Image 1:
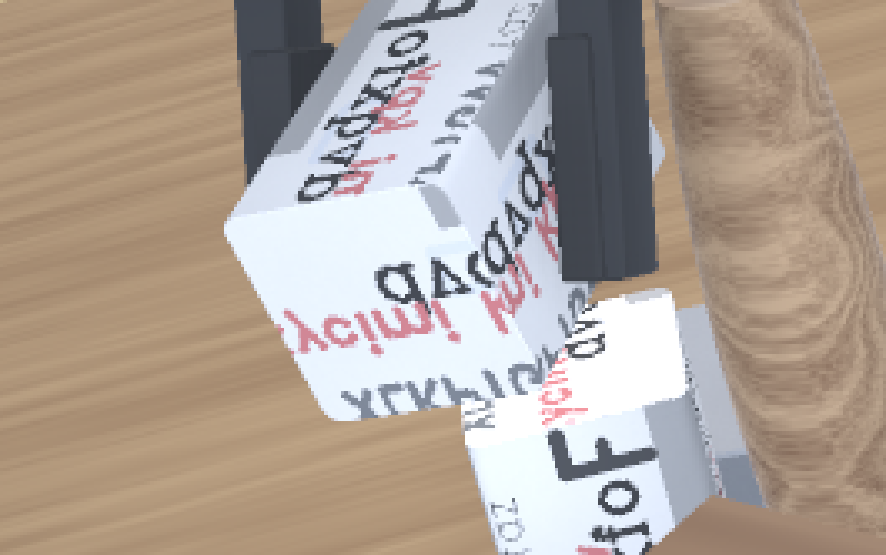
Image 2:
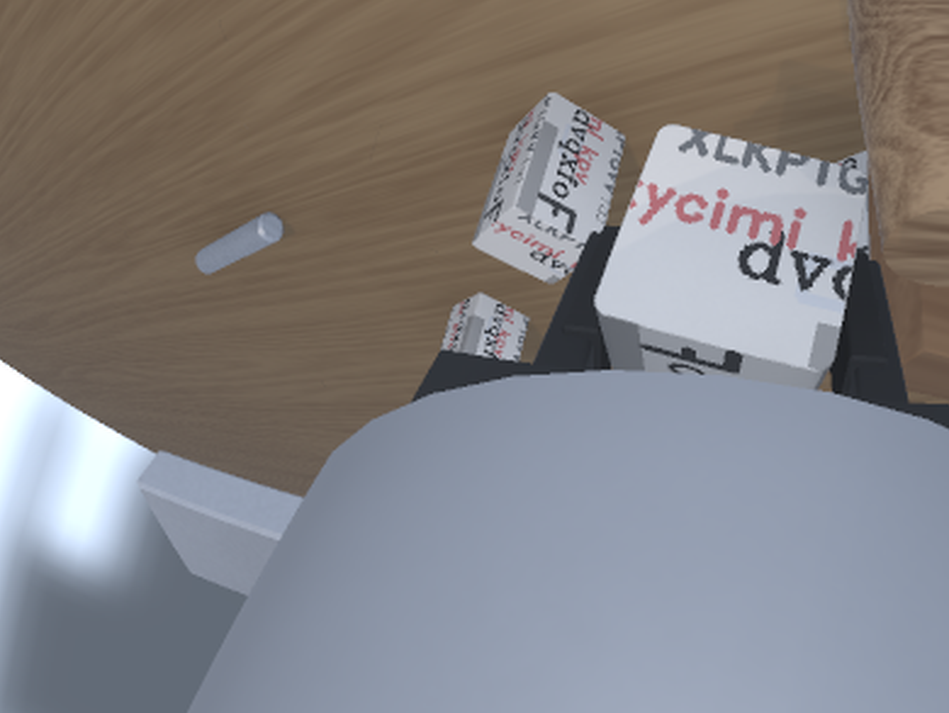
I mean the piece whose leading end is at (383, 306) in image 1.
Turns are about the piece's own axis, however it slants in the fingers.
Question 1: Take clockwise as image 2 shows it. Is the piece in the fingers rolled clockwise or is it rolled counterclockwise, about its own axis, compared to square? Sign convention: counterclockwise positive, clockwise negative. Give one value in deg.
-9

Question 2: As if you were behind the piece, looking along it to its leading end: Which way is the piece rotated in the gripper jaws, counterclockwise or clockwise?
Clockwise

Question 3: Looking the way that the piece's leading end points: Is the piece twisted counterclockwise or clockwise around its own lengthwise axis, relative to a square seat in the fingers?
Clockwise
